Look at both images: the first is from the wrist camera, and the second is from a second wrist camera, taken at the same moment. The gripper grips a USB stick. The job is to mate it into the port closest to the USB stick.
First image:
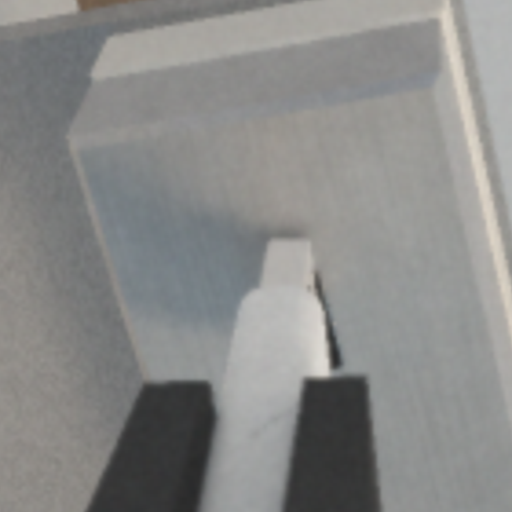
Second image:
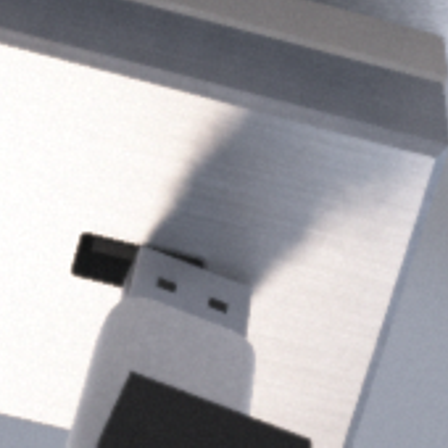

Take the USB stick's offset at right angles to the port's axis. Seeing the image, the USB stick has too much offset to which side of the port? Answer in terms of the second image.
The right

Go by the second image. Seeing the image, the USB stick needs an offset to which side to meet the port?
The left

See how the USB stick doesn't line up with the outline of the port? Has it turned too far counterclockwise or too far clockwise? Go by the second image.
clockwise
